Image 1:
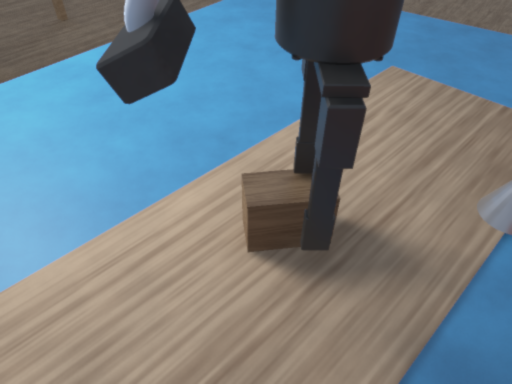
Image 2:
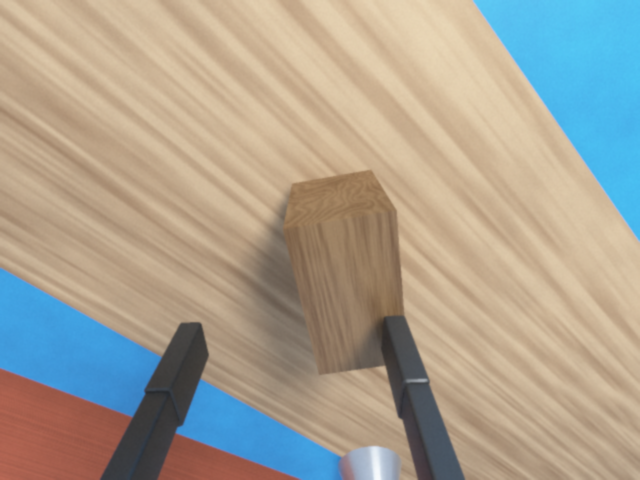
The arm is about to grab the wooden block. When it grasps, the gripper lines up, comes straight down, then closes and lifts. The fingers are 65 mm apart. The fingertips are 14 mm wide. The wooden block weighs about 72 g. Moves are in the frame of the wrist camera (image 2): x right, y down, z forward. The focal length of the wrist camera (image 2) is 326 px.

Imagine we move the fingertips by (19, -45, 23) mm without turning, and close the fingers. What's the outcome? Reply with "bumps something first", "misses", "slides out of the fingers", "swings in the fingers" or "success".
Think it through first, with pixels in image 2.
Open fingertips: (267, 219) and (415, 215)
Their height above the table: 12 mm
Way in: clear.
The fingers overlap it by 38 mm from their tips.
Width at the pads: 37 mm
Once gripped, the pads press on it about 5° from head-on.
Weight: about 72 g
Center of mass: (346, 267), 18 mm horizontally from the middle of where it's gripped
The pads can hold that.
Answer: success
